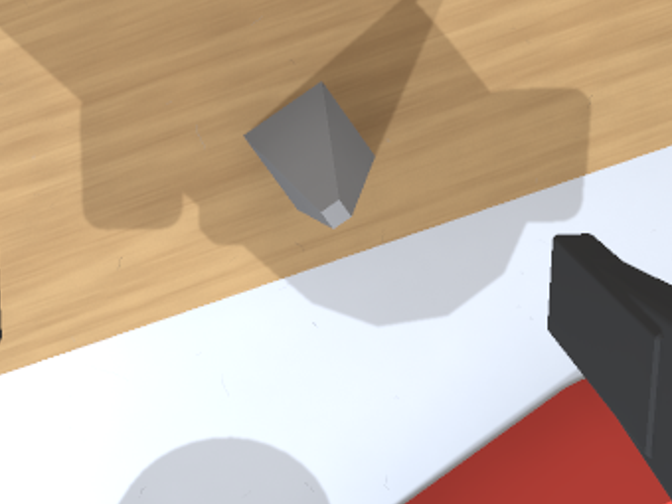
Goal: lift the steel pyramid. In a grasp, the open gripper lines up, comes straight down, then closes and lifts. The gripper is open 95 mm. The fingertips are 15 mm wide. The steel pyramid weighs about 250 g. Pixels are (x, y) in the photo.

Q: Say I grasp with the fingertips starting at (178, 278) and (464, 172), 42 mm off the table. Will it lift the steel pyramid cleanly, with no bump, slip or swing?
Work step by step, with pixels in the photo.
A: Way in: clear.
The fingers overlap it by 22 mm from their tips.
Width at the pads: 16 mm
Once gripped, the pads press on it about 15° from head-on.
Weight: about 250 g
Center of mass: (316, 163), 6 mm horizontally from the middle of where it's gripped
The pads can hold that.
Answer: Yes.
